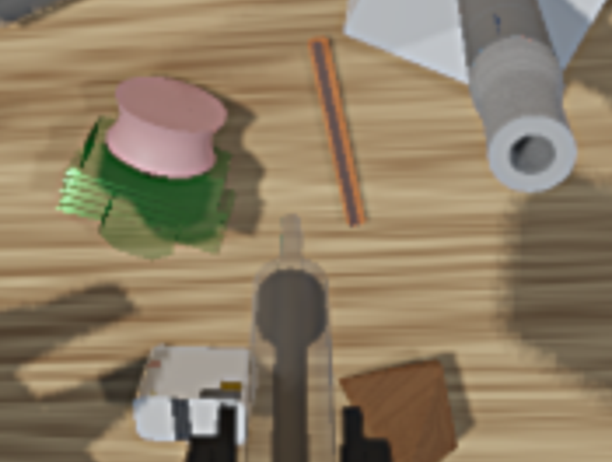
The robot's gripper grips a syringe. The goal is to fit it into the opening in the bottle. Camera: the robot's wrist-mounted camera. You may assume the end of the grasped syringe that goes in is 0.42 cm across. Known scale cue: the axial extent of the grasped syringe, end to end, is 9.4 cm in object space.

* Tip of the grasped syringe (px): [291, 221]
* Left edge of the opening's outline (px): [508, 155]
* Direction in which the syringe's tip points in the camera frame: [0.02, -0.48, 0.88]
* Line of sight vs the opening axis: 29 deg
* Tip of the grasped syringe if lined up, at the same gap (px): [539, 185]
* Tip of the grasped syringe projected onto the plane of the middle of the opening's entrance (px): [296, 190]
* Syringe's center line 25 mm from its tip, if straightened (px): [274, 311]

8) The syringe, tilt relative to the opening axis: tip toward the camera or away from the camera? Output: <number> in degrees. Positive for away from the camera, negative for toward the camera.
-1

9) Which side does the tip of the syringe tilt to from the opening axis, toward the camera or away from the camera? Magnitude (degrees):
1 deg toward

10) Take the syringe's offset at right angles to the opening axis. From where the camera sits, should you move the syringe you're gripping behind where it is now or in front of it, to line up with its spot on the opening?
In front

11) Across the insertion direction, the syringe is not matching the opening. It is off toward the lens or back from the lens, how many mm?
Back from the lens, 7 mm.
